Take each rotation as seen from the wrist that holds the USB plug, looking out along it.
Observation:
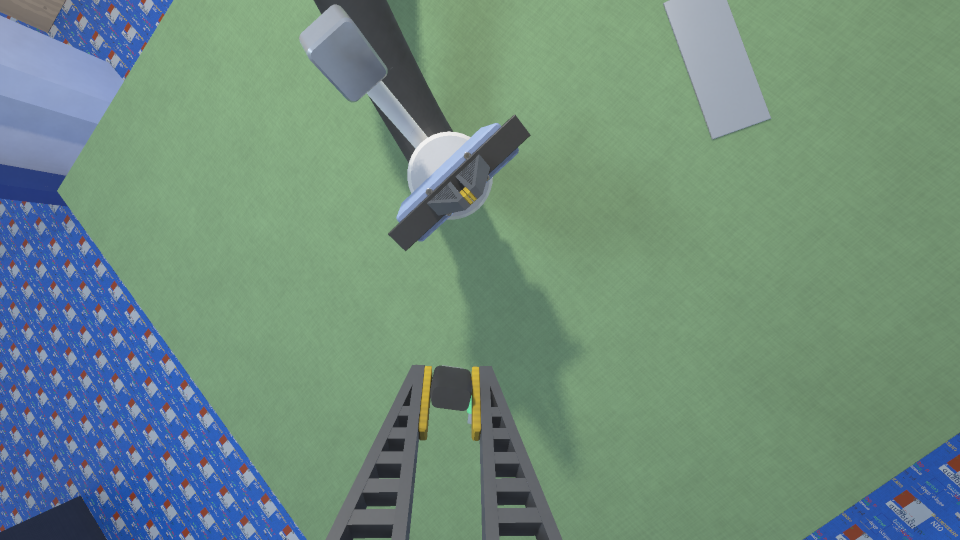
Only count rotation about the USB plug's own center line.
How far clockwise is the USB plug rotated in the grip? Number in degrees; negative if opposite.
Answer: +7
